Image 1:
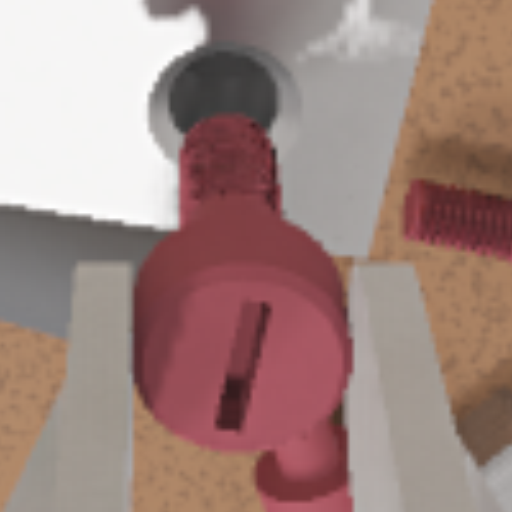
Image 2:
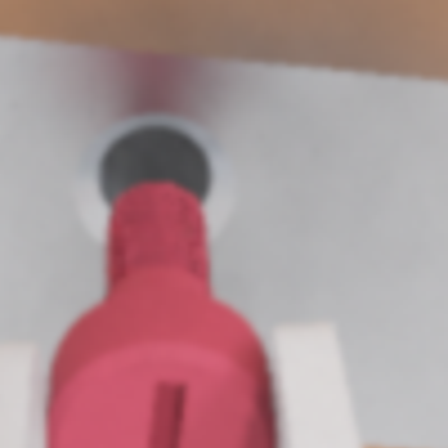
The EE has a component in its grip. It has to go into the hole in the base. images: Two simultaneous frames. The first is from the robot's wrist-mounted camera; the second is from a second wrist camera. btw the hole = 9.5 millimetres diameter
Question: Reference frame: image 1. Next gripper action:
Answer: It's lined up and straight, so guide it straight in.
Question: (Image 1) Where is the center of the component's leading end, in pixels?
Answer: [227, 155]
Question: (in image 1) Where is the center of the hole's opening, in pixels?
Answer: [224, 112]
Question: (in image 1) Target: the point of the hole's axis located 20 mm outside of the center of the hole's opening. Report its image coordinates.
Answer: [232, 236]
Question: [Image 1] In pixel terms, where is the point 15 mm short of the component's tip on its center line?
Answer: [234, 252]
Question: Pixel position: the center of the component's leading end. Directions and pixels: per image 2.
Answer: [156, 225]
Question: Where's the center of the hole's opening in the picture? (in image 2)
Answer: [155, 188]
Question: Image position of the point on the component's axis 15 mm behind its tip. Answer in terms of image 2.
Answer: [159, 328]
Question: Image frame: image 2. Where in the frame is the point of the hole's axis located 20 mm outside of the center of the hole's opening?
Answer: [159, 317]
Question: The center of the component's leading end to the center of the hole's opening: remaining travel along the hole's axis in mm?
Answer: 6.9 mm
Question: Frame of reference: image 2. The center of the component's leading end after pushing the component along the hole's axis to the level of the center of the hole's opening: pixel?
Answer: [154, 184]
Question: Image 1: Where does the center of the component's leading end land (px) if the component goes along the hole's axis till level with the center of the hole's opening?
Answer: [224, 115]
